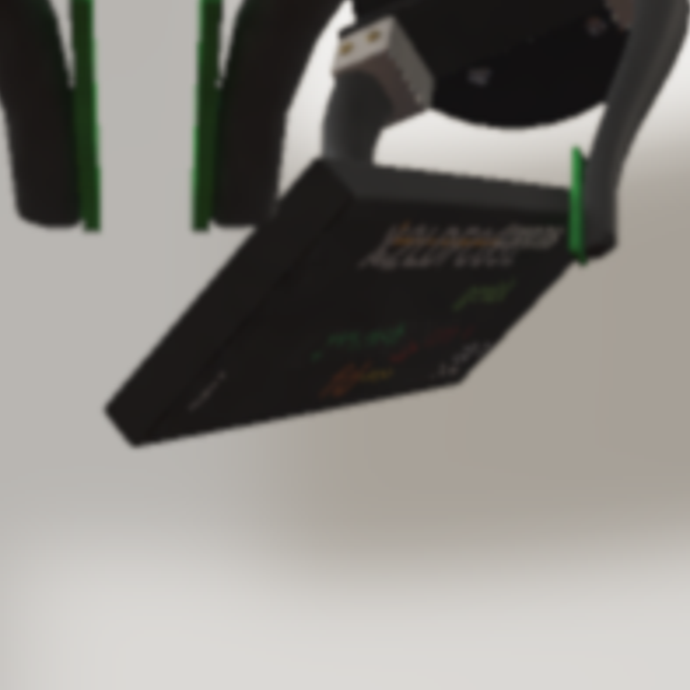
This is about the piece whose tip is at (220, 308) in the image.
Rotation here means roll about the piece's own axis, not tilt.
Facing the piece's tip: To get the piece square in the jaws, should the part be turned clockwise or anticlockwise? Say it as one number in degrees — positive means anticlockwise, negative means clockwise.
-25.5
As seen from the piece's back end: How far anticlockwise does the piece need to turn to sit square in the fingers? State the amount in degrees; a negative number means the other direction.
25.5
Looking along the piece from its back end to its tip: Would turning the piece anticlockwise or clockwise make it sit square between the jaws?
Anticlockwise
